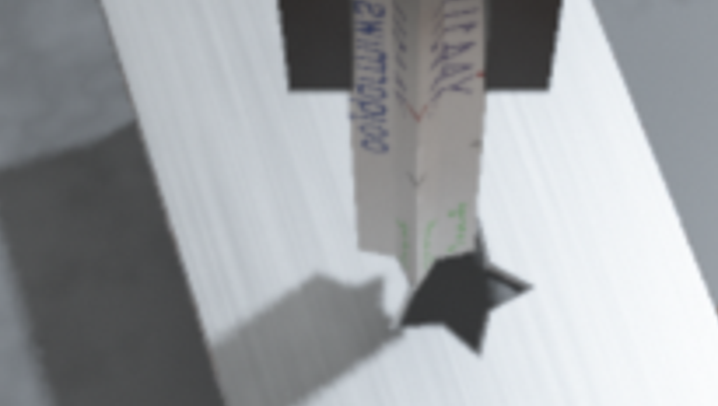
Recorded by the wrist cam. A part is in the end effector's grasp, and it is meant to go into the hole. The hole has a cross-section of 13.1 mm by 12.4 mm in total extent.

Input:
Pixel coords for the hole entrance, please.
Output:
(454, 286)

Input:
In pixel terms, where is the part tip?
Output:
(415, 233)

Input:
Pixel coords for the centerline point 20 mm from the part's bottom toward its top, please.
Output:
(417, 129)

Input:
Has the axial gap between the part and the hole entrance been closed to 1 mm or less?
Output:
no

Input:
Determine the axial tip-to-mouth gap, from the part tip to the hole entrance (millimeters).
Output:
9

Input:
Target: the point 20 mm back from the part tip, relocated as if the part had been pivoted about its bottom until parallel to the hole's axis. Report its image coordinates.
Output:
(423, 123)

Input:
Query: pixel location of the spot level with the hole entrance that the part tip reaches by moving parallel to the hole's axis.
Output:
(412, 275)

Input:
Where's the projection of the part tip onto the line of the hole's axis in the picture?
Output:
(459, 243)

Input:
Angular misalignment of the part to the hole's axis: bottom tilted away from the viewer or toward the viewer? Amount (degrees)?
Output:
2 deg away

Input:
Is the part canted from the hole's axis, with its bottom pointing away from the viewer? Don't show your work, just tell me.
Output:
yes

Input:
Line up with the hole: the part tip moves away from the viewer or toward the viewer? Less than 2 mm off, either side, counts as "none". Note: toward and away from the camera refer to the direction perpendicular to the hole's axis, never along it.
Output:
none

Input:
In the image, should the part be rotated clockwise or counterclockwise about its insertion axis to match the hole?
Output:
counterclockwise

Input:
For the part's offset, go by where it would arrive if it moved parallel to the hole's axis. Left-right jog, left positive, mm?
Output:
-4 mm

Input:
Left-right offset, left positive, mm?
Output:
4 mm

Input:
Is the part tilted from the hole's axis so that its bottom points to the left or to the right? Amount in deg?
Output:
1 deg right
